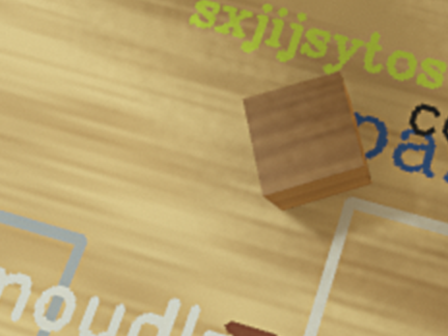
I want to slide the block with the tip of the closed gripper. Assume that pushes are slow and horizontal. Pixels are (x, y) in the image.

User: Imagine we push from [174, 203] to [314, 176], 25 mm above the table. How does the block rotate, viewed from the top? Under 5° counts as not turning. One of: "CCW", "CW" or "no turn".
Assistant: CCW
